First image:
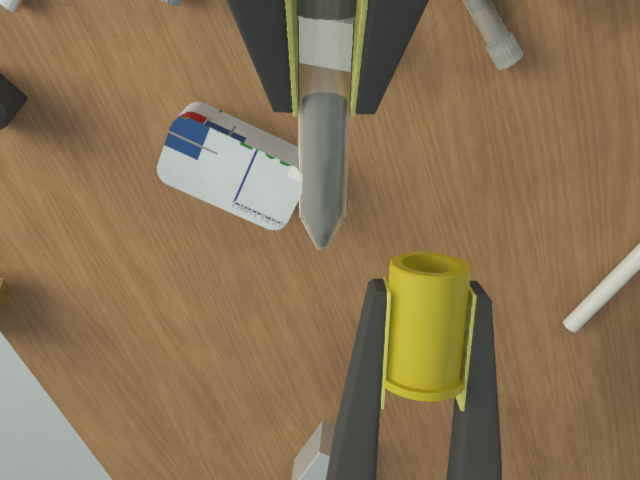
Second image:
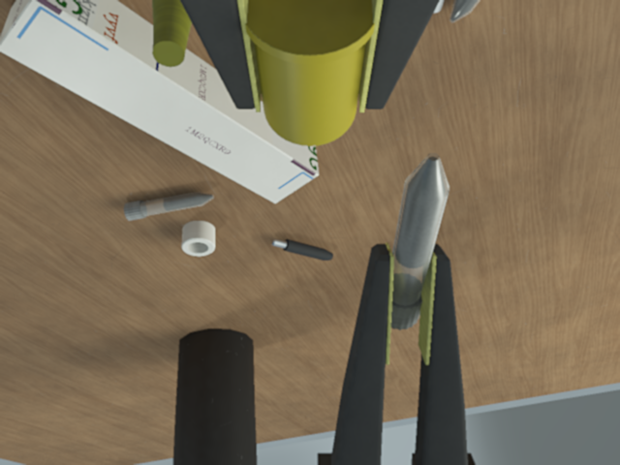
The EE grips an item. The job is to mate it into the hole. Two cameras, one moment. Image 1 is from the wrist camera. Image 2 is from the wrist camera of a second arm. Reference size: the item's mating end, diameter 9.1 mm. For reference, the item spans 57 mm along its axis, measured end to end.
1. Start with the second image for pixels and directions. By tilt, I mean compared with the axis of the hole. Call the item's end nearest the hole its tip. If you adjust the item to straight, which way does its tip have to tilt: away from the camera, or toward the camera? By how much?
Toward the camera, 19 degrees

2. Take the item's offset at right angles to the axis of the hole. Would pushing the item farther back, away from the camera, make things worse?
No

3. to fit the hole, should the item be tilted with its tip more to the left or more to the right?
right

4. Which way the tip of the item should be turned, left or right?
It should be turned to the right.

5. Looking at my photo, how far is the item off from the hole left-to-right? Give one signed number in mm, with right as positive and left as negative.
+25.1 mm

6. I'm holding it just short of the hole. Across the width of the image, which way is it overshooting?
To the right.
